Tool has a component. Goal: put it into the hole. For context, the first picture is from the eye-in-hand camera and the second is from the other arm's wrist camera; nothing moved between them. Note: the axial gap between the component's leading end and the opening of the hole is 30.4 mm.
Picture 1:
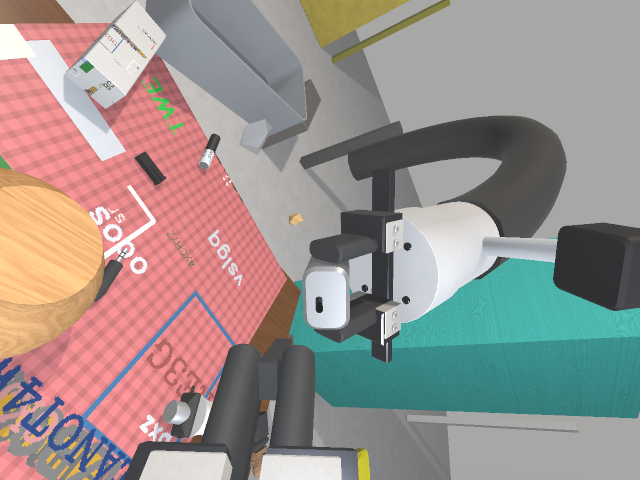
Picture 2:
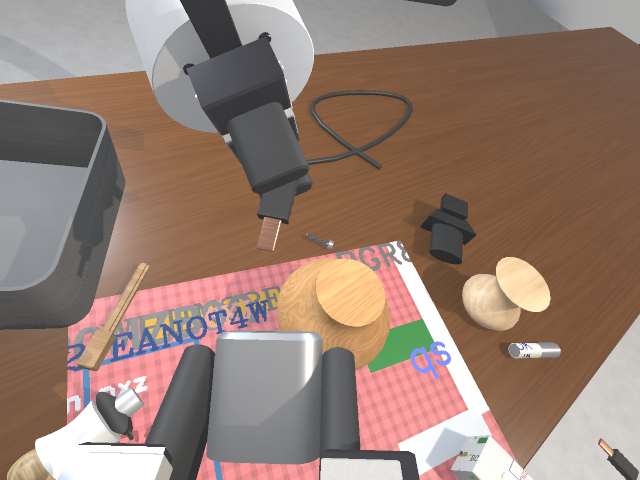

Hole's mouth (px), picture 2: (266, 331)
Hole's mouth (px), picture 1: (319, 304)
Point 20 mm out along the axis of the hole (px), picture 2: (269, 273)
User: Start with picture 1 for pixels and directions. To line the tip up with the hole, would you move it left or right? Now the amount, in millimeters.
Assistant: Right, 7.6 mm
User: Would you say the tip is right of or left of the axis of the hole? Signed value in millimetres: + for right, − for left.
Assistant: -7.6
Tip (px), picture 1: (291, 343)
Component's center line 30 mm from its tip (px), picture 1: (271, 375)
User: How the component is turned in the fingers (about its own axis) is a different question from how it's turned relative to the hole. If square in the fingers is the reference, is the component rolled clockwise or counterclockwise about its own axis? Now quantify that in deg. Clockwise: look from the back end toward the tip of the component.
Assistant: Counterclockwise, 2°
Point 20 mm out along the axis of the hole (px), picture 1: (315, 323)
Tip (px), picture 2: (265, 249)
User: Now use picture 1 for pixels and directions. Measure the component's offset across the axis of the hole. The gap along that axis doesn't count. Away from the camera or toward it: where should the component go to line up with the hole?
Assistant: Toward it
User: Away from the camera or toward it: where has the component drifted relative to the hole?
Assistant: Away from it
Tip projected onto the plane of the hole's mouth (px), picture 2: (260, 330)
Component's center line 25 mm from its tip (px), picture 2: (279, 192)
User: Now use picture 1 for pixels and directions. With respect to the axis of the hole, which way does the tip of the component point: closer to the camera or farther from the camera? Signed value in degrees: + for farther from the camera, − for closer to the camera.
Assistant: 10
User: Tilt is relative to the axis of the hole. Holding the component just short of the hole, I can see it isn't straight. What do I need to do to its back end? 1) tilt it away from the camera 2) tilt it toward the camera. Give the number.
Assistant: 1
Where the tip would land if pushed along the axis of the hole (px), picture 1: (301, 312)
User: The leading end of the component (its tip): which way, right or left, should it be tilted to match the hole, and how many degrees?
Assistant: Left, 5°
